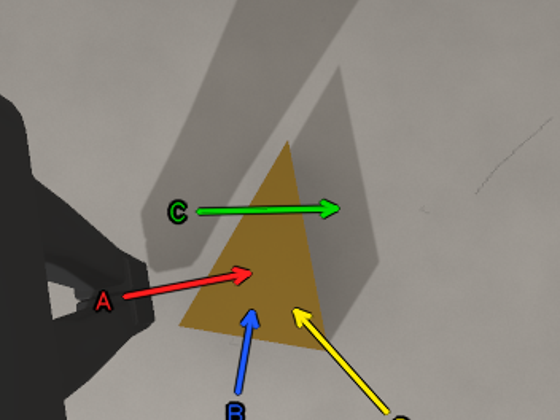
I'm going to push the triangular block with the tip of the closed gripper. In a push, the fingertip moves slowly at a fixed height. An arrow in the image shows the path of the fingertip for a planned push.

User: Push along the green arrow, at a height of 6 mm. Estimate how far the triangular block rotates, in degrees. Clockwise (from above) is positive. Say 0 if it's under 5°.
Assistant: 48
